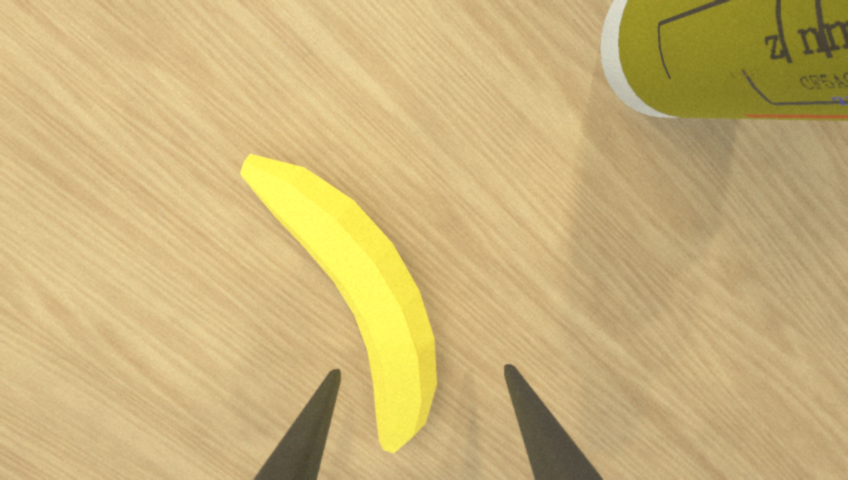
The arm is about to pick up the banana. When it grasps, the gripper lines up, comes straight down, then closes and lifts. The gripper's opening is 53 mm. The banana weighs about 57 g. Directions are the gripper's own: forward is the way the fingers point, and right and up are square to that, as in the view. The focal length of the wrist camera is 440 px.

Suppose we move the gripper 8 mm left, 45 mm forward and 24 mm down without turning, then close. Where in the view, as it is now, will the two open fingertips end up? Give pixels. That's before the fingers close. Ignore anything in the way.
(344, 363) and (464, 360)

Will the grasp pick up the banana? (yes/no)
yes
